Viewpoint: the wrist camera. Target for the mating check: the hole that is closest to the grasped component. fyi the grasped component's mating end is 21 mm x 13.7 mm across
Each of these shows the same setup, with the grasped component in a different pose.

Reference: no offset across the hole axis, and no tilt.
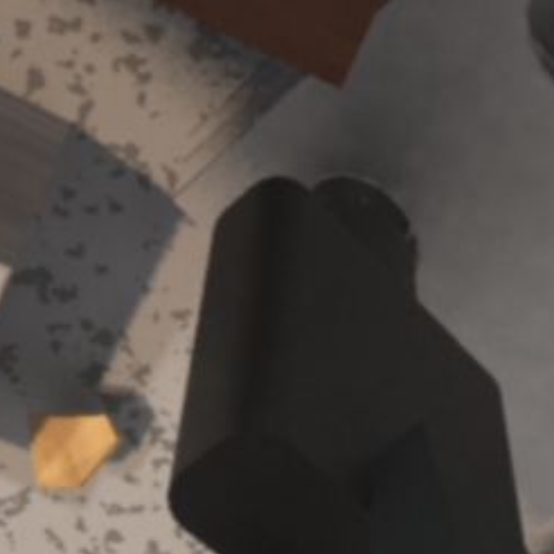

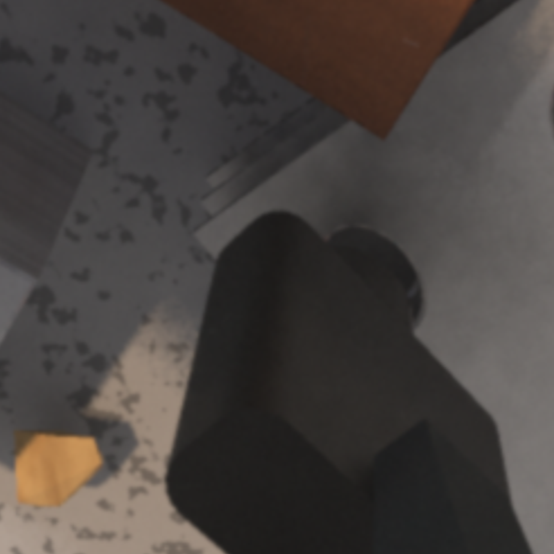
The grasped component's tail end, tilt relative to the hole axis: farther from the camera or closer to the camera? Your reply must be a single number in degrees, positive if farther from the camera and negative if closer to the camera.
-4
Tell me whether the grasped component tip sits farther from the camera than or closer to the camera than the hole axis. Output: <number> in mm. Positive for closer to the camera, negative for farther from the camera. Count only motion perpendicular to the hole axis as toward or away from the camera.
1.0
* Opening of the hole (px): [372, 282]
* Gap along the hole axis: 7.1 mm

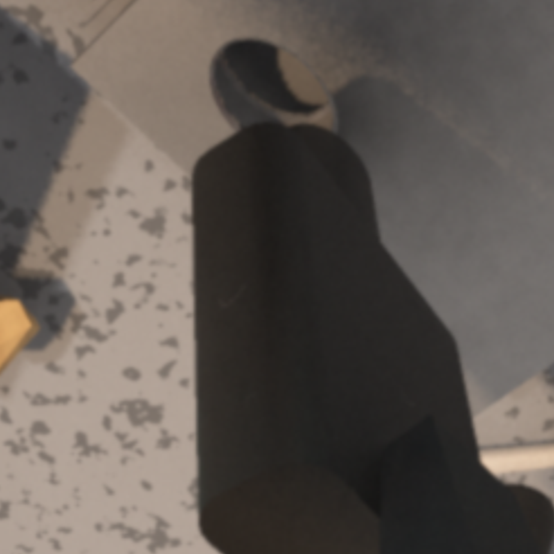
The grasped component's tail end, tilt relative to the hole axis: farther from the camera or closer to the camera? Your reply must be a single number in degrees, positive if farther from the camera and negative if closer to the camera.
5
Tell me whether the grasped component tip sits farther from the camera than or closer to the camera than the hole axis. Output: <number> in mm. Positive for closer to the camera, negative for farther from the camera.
-7.1
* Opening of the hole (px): [274, 101]
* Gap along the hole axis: 9.0 mm

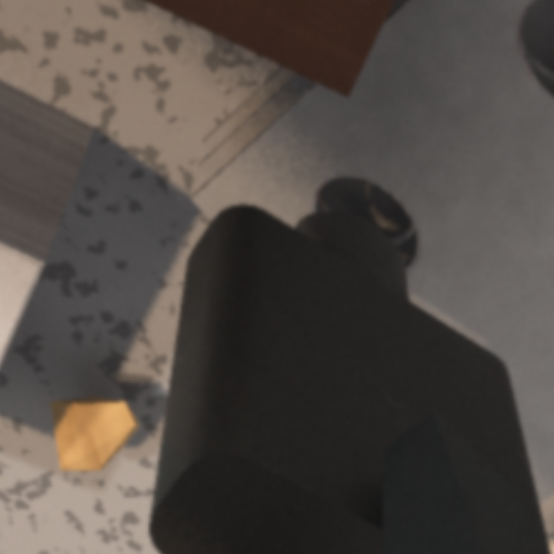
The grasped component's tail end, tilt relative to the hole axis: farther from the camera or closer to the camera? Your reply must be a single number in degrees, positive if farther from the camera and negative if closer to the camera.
-1
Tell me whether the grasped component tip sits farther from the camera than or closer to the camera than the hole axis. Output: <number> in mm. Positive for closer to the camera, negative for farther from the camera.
5.7
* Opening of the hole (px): [367, 229]
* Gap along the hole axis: 20.8 mm

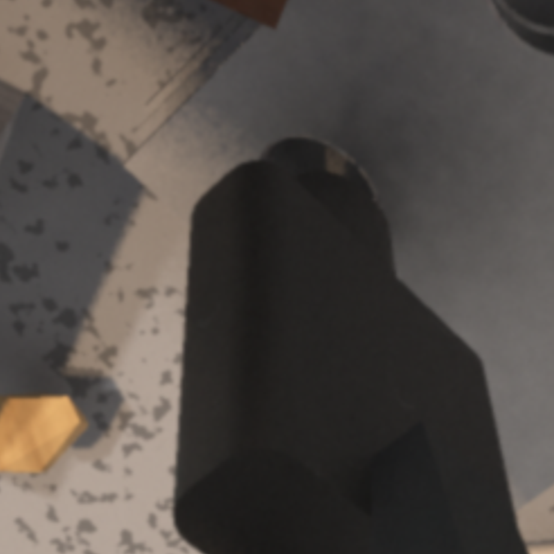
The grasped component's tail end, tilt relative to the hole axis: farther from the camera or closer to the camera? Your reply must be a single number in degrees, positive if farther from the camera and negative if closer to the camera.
4
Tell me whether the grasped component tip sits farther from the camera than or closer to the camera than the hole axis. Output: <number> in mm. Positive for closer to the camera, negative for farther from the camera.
-2.9
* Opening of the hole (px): [320, 196]
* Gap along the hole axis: 1.2 mm
